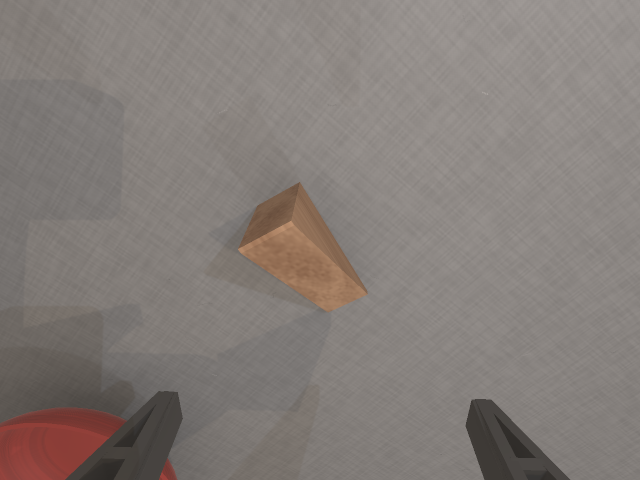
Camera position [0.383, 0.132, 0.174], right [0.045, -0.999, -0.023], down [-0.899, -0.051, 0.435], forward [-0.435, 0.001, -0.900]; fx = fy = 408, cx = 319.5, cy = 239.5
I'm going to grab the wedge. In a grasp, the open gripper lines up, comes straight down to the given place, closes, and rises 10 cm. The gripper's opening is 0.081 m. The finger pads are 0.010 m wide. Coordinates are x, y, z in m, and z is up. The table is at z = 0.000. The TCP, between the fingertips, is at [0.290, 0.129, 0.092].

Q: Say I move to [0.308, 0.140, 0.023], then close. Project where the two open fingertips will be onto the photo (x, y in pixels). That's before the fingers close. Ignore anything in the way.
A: [202, 241] and [398, 244]

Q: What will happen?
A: It's held firmly, and lifts cleanly.
